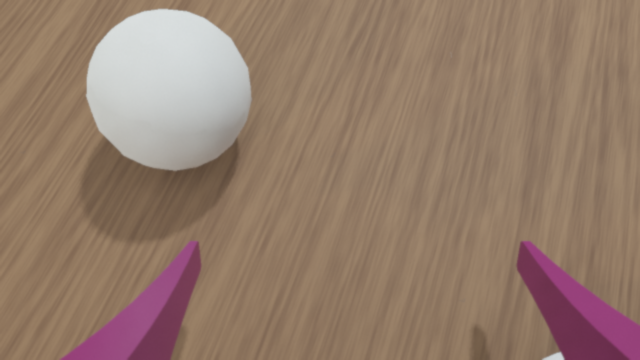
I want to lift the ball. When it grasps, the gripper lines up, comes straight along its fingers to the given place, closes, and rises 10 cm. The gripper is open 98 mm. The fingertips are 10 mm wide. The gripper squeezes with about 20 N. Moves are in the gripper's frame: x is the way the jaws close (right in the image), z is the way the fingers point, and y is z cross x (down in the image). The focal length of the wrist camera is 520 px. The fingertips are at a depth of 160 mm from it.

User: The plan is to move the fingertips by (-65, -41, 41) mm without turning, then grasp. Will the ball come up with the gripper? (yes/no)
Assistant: yes

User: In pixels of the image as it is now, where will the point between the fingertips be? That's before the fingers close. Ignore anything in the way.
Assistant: (167, 89)
